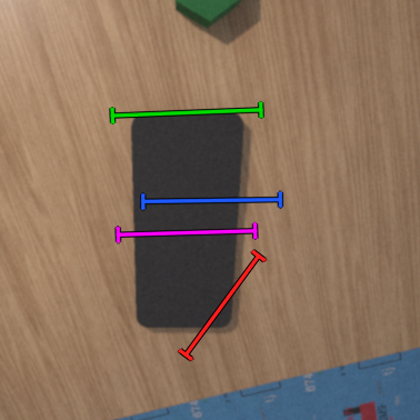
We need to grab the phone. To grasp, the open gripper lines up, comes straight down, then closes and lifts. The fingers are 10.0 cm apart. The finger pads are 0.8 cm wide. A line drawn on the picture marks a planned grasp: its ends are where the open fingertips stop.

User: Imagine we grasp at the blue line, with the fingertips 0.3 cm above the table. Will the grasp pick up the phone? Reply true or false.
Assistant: false
